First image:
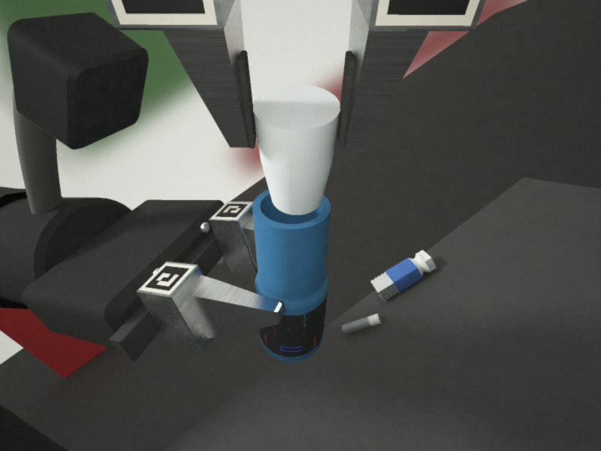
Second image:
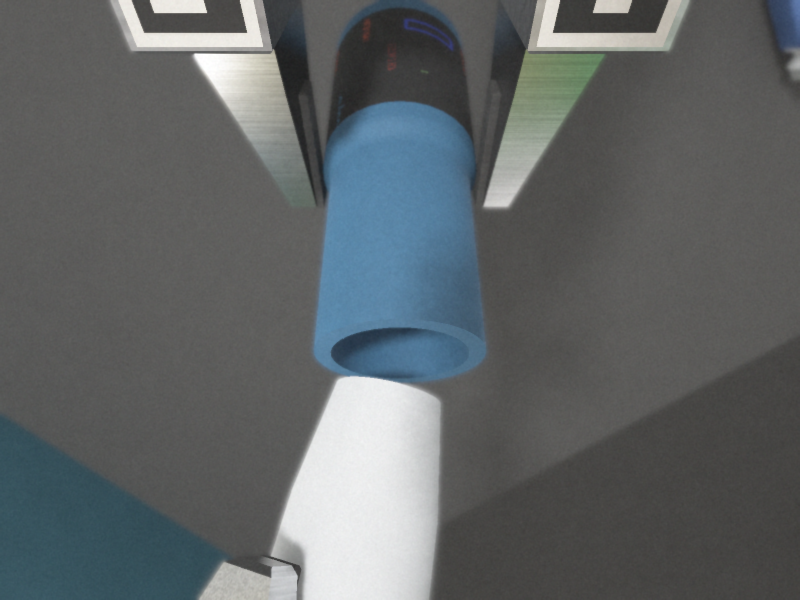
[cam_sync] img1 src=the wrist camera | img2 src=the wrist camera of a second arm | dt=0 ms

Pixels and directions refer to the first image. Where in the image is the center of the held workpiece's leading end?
(296, 196)
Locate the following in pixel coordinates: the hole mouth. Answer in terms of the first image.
(291, 205)
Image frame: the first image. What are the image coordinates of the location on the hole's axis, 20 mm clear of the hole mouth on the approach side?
(291, 150)
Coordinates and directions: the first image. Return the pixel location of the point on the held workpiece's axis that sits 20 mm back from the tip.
(296, 145)
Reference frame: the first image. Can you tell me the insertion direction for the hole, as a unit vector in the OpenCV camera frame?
[-0.02, 0.79, 0.61]
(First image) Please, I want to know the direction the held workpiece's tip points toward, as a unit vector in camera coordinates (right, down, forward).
[-0.01, 0.65, 0.76]
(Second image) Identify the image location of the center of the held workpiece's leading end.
(388, 393)
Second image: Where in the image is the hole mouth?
(400, 356)
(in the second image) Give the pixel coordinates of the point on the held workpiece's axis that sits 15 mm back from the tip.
(366, 496)
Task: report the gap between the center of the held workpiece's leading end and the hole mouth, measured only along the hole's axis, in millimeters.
5.2
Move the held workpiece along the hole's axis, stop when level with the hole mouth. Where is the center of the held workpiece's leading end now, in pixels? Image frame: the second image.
(388, 362)
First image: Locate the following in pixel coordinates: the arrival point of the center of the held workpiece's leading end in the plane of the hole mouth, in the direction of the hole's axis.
(296, 209)
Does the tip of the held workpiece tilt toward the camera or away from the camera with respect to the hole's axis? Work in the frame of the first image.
Away
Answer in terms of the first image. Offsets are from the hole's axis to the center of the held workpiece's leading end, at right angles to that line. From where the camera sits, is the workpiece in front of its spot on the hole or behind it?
in front
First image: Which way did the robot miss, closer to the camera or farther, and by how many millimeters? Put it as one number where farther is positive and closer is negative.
-2.6 mm
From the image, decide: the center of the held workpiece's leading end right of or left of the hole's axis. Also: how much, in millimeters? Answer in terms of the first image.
1.8 mm right
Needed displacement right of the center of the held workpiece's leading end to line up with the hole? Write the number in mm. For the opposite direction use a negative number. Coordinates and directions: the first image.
-1.8
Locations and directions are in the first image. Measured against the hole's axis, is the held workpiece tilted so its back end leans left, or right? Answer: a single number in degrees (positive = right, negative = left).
-1
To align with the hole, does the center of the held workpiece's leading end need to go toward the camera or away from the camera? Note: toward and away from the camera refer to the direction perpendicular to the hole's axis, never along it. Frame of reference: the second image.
Toward
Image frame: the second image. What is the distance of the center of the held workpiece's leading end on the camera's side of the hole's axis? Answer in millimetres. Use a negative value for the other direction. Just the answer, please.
-2.6
